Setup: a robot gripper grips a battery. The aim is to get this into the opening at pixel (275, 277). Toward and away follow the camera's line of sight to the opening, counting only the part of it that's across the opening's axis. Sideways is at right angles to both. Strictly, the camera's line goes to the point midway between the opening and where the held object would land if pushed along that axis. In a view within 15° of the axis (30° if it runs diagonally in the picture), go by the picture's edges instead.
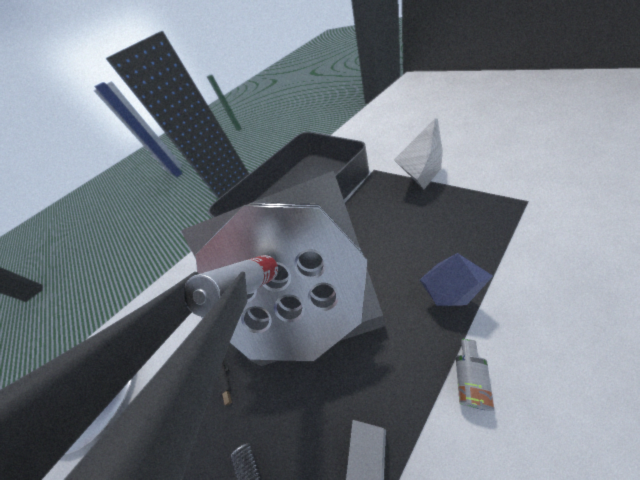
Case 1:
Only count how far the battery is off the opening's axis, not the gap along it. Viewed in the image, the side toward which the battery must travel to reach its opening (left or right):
Right
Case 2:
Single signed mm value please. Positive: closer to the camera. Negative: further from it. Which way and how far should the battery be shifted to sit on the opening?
-6
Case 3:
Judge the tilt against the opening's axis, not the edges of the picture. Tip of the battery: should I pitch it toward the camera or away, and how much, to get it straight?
Toward, 3°
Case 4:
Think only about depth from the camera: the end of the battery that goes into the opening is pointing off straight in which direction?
Away from the camera
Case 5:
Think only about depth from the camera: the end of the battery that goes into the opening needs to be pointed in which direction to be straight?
Toward the camera
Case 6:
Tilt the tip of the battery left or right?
Left
